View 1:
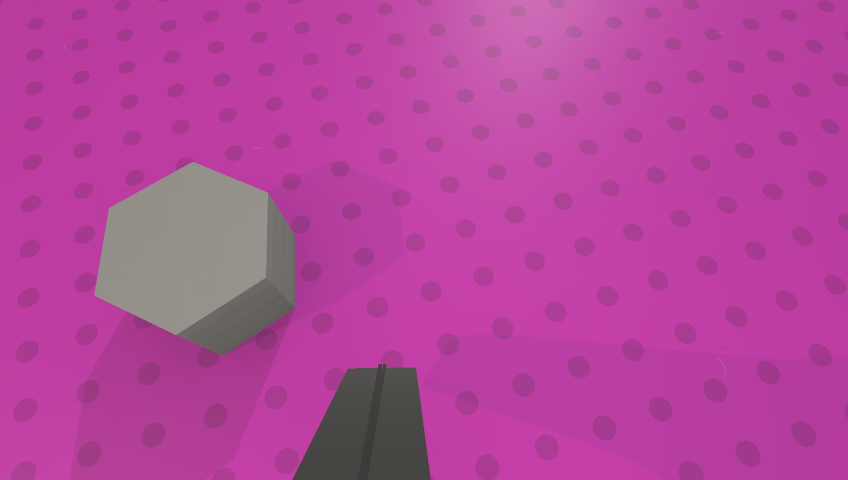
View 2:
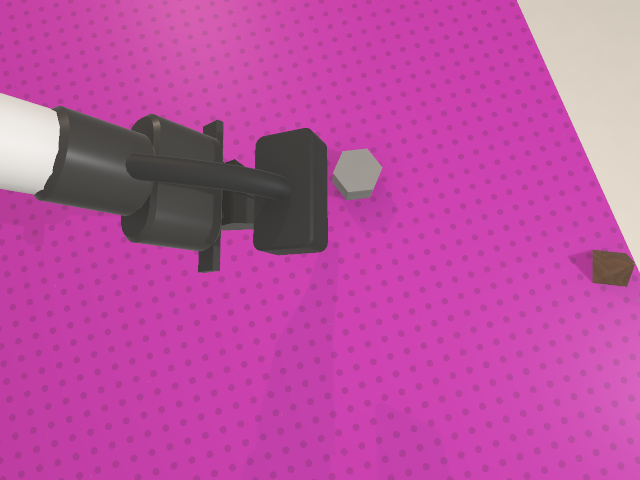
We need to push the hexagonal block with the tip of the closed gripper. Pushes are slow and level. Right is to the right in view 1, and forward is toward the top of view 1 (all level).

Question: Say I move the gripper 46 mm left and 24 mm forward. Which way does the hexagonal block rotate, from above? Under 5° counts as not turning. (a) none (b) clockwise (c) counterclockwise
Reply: b
